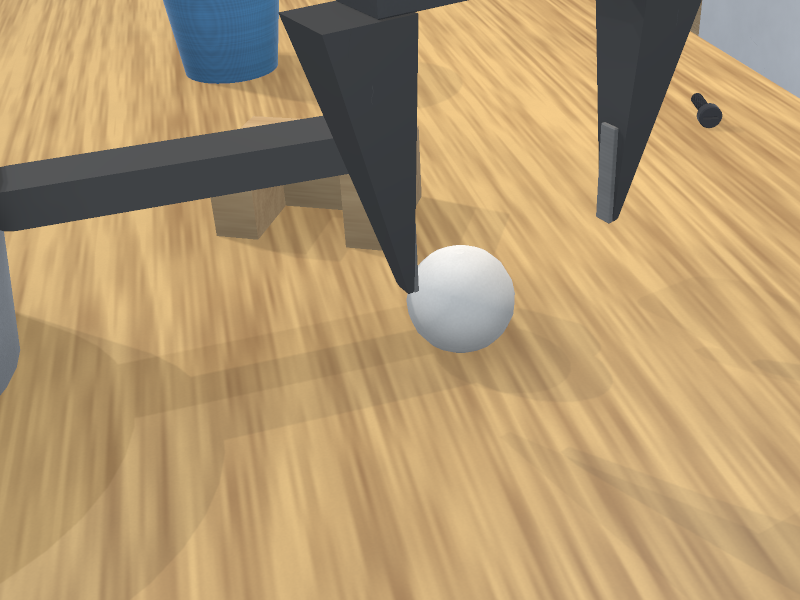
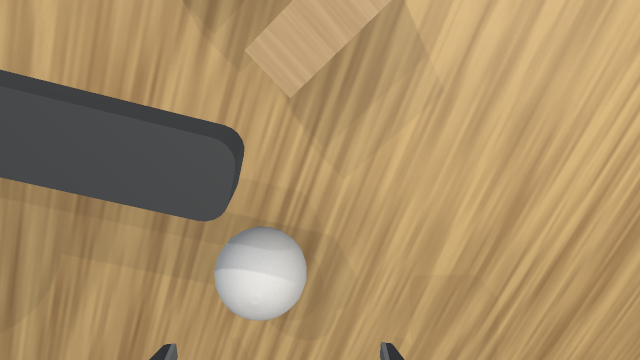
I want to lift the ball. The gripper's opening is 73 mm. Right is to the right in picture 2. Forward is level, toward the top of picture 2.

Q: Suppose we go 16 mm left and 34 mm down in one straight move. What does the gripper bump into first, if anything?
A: Nothing
